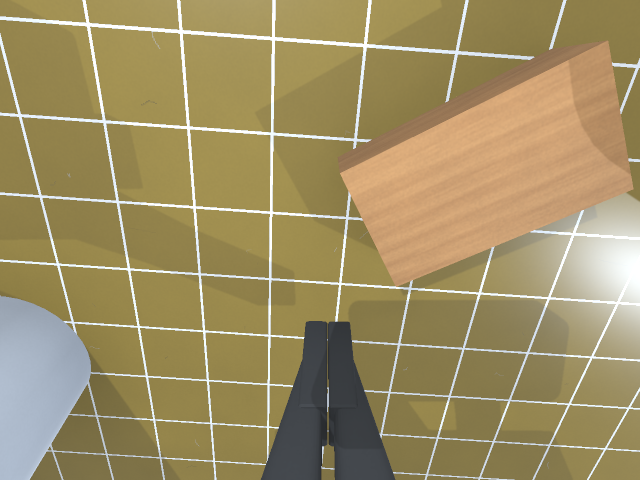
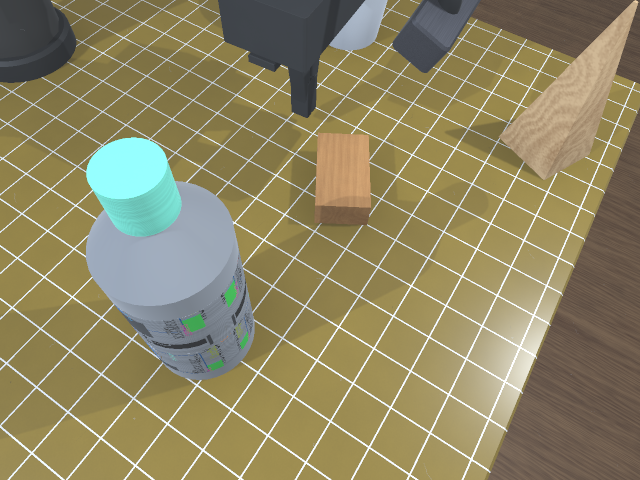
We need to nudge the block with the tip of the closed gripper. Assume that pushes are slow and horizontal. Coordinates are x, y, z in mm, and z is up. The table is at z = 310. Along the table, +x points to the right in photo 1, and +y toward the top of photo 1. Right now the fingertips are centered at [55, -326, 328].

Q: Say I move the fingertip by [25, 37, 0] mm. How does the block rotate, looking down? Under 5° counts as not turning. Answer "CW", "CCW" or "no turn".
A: no turn
